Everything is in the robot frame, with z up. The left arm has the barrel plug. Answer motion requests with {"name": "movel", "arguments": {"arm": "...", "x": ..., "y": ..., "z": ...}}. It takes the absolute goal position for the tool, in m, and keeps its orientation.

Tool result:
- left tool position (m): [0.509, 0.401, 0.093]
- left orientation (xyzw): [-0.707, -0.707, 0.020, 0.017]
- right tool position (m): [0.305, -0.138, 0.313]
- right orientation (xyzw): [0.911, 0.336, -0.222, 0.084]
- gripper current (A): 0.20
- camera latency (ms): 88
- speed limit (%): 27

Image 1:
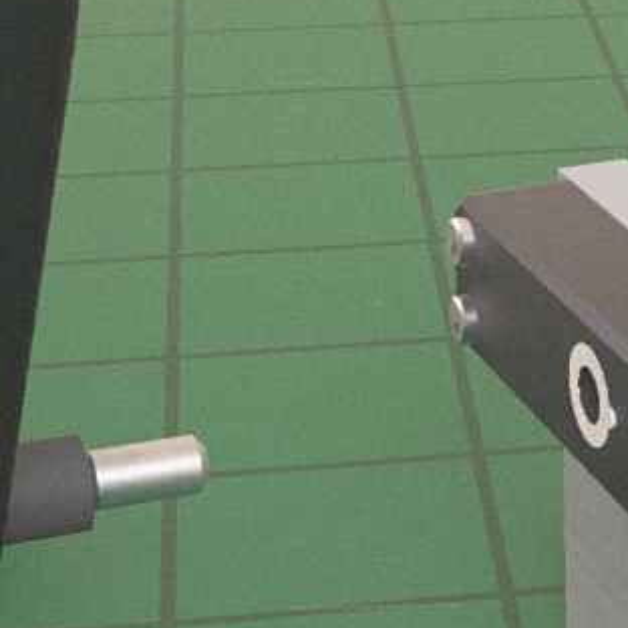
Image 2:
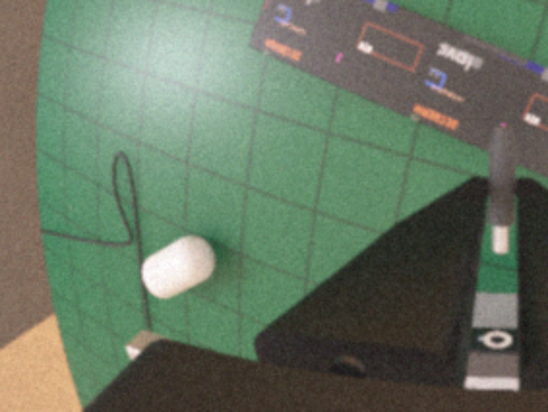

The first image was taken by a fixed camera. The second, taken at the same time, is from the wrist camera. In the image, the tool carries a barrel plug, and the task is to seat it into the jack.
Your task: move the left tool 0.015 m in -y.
{"name": "movel", "arguments": {"arm": "left", "x": 0.509, "y": 0.386, "z": 0.093}}
